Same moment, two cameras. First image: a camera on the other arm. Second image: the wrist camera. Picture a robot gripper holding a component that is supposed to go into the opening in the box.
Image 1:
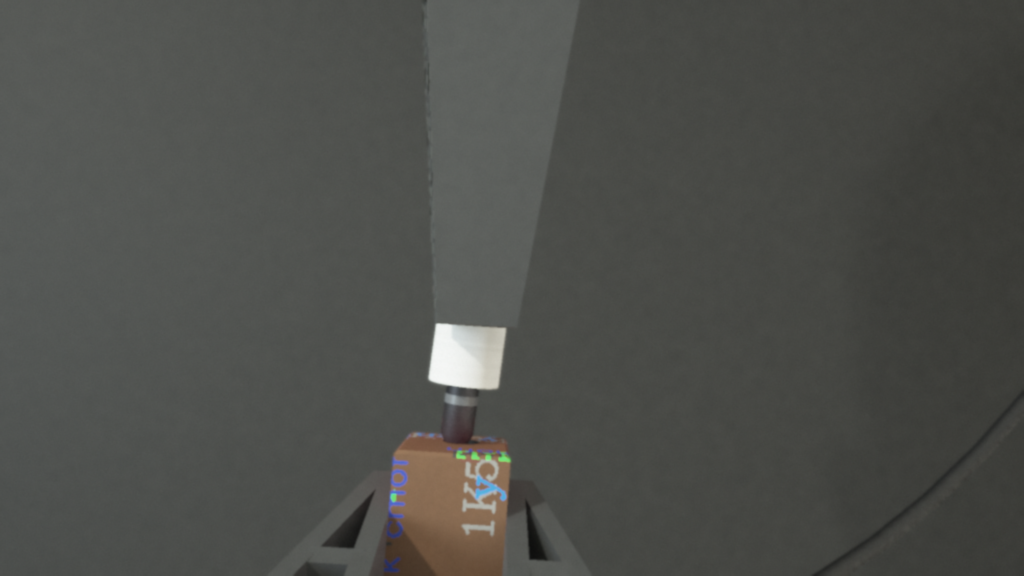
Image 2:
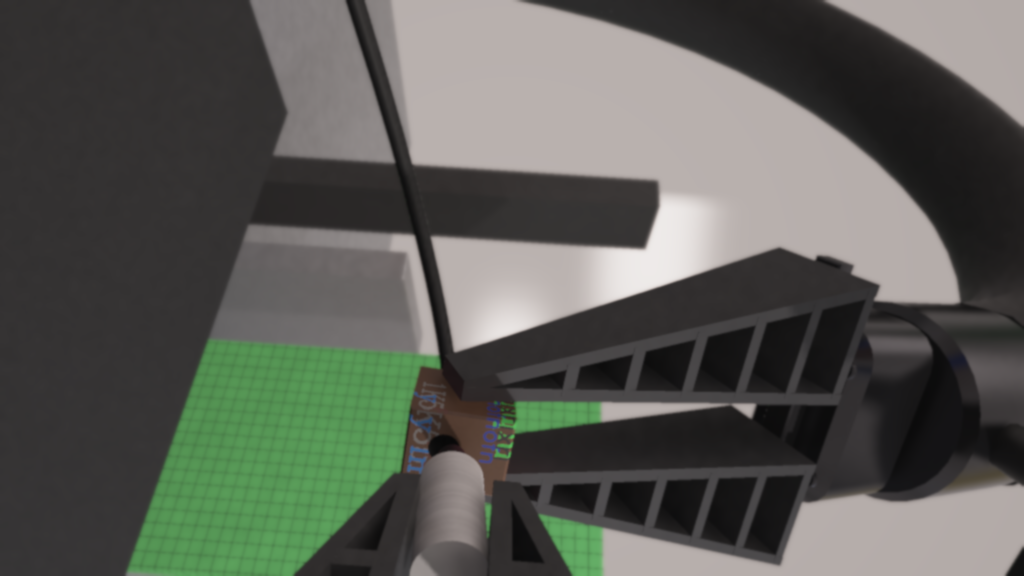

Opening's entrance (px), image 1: (461, 441)
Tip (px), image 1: (455, 441)
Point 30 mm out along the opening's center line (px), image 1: (474, 273)
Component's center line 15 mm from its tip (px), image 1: (467, 355)
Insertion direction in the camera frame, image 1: [-0.07, 0.99, -0.09]
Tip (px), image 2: (451, 454)
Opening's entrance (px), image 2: (443, 448)
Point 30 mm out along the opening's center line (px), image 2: (429, 545)
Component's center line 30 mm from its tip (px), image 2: (450, 544)
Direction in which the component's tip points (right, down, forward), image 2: [-0.08, -0.25, 0.97]
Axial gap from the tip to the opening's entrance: 0.03 cm
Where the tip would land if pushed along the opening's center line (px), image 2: (451, 453)
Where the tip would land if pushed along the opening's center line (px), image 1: (455, 442)

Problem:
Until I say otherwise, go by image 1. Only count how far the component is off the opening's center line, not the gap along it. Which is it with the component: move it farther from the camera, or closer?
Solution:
Move it farther from the camera, 1.8 mm.

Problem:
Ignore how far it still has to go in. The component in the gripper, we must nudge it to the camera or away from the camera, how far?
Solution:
Away from the camera, 1.8 mm.

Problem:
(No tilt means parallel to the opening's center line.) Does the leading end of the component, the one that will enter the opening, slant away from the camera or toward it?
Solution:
away

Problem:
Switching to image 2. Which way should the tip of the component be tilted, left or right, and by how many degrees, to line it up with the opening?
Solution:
Right, 3 degrees

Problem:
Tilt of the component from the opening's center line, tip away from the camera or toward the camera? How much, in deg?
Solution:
Away, 3°
